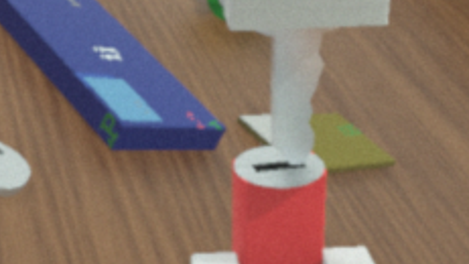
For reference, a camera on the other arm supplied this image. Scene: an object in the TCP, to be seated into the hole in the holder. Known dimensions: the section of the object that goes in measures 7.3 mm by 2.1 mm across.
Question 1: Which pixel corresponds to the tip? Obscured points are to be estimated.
(296,161)

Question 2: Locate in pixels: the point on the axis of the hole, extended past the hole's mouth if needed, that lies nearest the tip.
(279,162)

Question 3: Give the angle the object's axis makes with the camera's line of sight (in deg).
63°

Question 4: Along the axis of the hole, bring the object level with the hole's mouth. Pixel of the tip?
(296,164)

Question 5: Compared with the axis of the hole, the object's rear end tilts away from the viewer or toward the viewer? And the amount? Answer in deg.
0°

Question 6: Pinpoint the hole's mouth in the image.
(279,166)

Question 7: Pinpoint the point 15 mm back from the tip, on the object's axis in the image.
(298,67)

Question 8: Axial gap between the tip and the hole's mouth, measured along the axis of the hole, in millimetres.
1 mm
